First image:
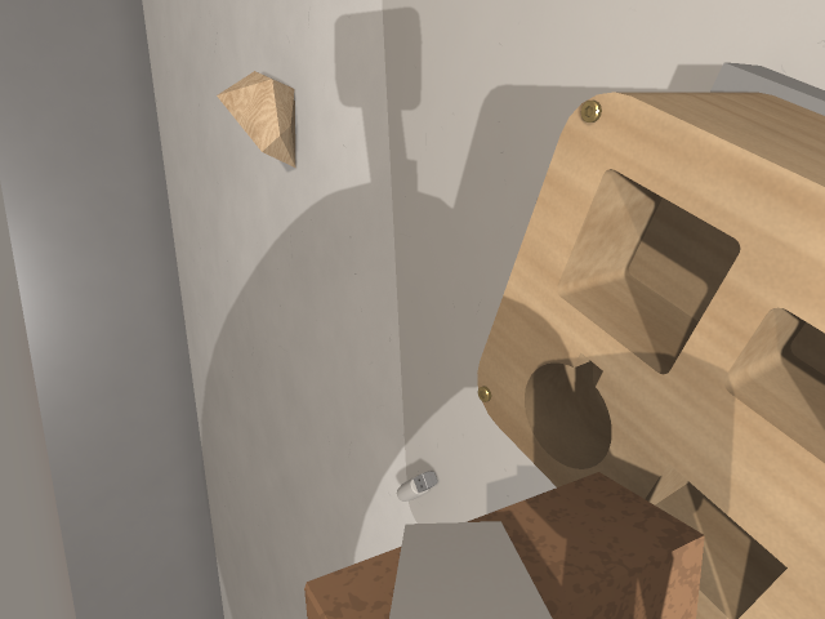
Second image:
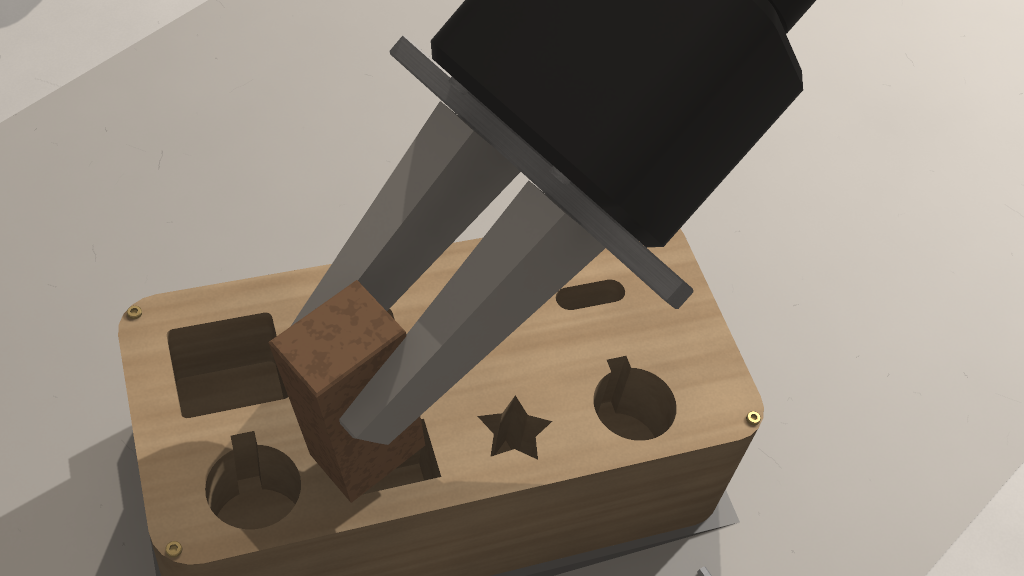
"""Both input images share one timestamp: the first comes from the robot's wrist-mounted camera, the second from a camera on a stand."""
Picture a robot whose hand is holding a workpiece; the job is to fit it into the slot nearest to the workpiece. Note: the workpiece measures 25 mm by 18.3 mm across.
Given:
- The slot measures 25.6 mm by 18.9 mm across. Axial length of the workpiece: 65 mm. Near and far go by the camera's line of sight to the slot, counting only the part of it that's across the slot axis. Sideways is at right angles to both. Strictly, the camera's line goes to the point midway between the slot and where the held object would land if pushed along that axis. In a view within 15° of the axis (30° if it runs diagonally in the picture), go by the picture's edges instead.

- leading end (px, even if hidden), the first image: (646, 541)
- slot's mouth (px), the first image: (700, 542)
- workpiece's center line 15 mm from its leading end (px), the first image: (588, 568)
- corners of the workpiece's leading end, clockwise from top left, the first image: (603, 474), (703, 535), (695, 616), (599, 545)
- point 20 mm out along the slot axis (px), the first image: (641, 588)
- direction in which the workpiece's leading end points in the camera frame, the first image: [0.88, -0.16, 0.45]
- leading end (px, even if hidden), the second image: (367, 450)
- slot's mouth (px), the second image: (387, 457)
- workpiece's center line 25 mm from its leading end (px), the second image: (357, 411)
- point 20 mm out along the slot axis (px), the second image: (390, 420)
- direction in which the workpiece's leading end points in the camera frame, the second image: [0.00, 0.51, 0.86]
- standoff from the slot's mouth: 8.9 mm
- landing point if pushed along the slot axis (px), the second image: (367, 466)
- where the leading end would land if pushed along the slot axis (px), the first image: (671, 522)

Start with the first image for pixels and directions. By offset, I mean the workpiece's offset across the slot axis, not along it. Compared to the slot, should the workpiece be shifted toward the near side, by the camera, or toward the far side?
Toward the near side, 2.6 mm.

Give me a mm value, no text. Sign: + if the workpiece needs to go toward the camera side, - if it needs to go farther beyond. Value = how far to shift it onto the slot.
2.6

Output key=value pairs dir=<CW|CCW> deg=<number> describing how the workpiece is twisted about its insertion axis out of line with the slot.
dir=CCW deg=24

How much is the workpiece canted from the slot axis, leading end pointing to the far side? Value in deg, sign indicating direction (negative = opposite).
-5

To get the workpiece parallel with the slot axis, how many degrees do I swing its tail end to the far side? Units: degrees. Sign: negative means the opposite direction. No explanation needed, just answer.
-5

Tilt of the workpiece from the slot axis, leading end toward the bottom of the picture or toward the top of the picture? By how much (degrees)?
down, 7 degrees

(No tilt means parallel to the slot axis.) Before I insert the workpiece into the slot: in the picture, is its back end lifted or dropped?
Lifted

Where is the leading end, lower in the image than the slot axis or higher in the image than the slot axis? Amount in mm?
higher, 5.7 mm

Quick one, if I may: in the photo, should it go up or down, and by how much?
Down, 5.7 mm

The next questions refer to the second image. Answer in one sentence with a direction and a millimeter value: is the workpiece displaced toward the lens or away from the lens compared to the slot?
It is displaced 3.1 mm toward the lens.

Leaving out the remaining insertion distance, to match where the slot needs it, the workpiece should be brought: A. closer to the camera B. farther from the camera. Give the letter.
B
